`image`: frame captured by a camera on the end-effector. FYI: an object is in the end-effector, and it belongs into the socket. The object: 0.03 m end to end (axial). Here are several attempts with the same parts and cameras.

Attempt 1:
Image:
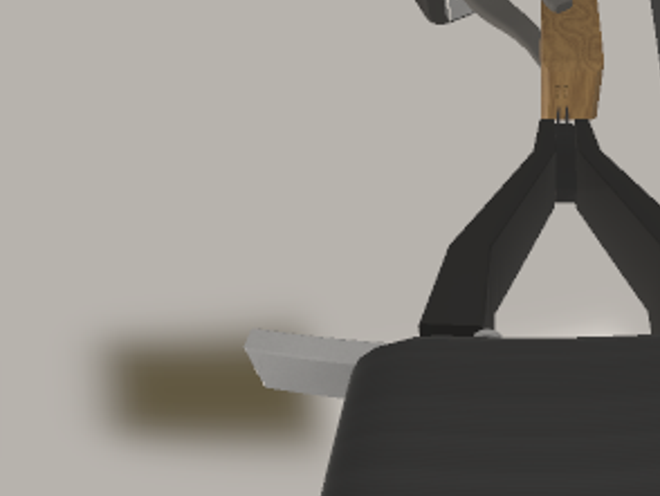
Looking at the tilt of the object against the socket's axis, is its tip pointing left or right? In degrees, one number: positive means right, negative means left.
0
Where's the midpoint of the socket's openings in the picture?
[561, 91]
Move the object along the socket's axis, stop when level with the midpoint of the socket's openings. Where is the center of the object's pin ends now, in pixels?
[561, 91]

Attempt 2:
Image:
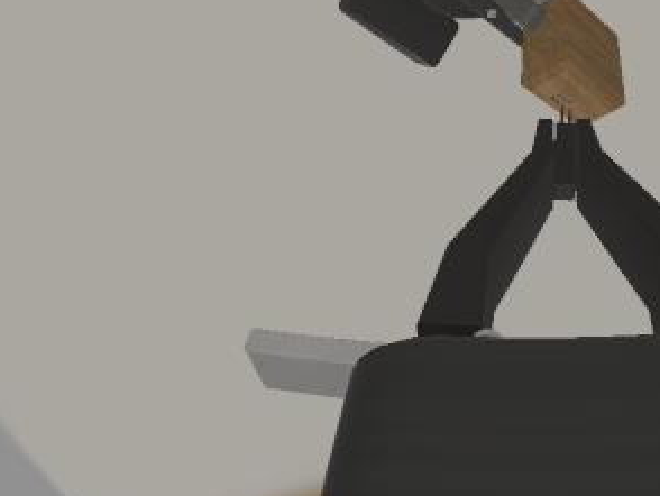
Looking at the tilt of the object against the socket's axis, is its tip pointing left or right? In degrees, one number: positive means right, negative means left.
2
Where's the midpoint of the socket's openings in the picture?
[561, 100]
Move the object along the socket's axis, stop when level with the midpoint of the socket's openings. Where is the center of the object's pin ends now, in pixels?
[565, 103]

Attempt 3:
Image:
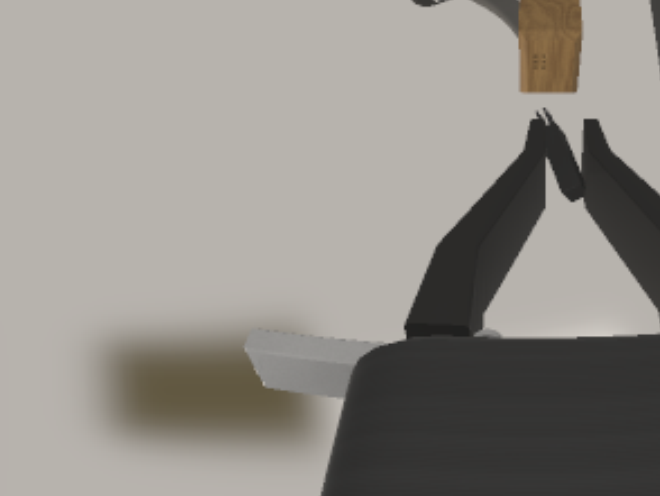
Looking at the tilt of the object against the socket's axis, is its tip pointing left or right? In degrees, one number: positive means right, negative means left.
-18
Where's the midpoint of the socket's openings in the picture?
[539, 62]
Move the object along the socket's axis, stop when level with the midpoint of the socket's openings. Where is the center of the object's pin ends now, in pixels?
[543, 83]

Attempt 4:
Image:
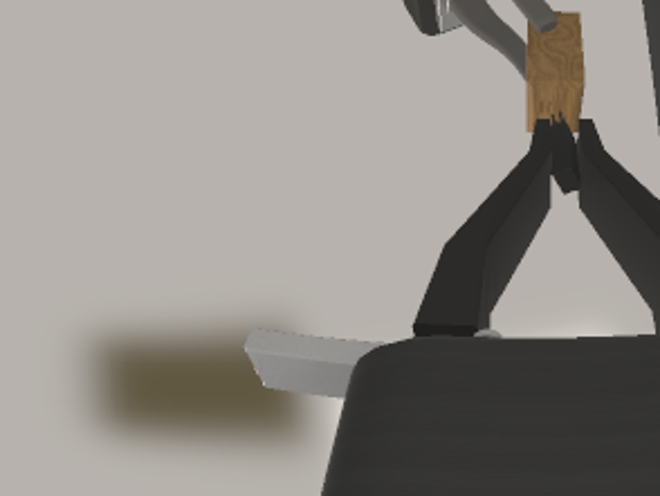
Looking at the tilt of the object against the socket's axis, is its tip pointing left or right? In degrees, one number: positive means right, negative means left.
-3
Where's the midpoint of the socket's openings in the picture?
[545, 107]
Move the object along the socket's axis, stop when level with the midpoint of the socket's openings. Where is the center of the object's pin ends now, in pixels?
[558, 91]

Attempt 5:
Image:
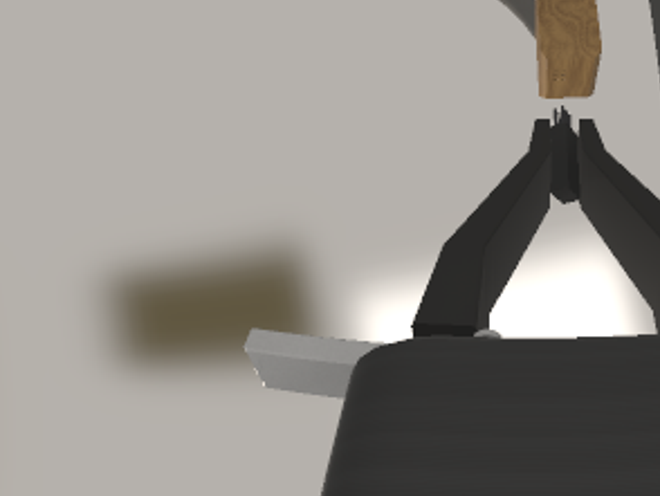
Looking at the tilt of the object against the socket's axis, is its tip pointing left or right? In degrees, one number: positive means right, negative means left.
2
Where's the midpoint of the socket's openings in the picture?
[559, 75]
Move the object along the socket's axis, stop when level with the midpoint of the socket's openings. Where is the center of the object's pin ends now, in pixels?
[559, 75]

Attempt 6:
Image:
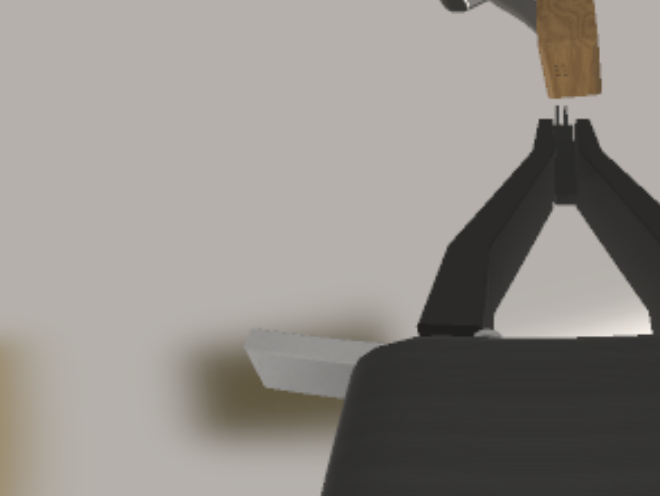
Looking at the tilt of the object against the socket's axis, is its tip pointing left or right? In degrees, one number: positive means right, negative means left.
-1
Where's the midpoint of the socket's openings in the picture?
[561, 70]
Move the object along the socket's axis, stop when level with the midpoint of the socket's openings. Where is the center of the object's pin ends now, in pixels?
[559, 68]

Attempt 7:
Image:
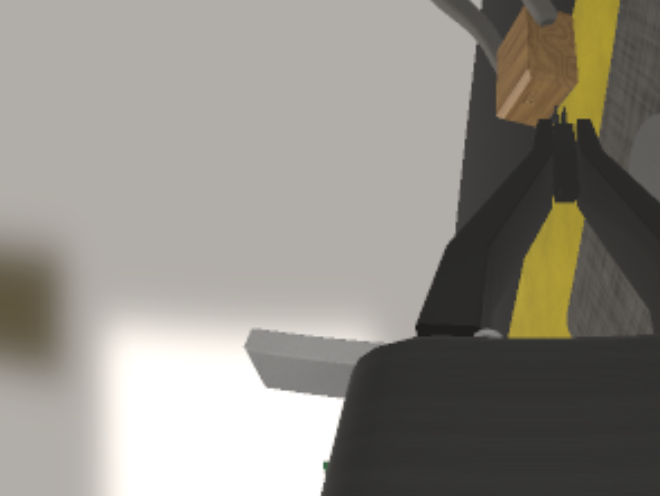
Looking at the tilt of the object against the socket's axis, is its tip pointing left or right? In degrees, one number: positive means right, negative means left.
-2
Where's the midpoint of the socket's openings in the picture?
[530, 98]
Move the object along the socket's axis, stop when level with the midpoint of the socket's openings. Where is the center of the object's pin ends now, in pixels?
[556, 69]

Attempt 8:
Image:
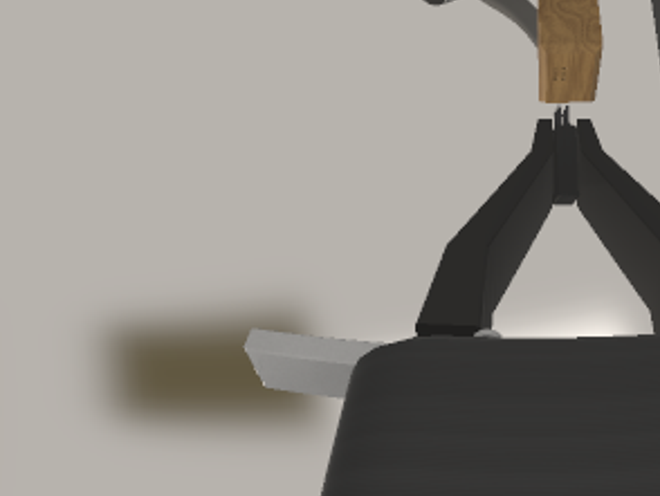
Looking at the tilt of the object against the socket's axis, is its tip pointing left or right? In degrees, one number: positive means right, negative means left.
-1
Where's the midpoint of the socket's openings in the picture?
[559, 74]
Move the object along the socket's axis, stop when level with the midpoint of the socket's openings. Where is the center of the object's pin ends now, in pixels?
[559, 82]
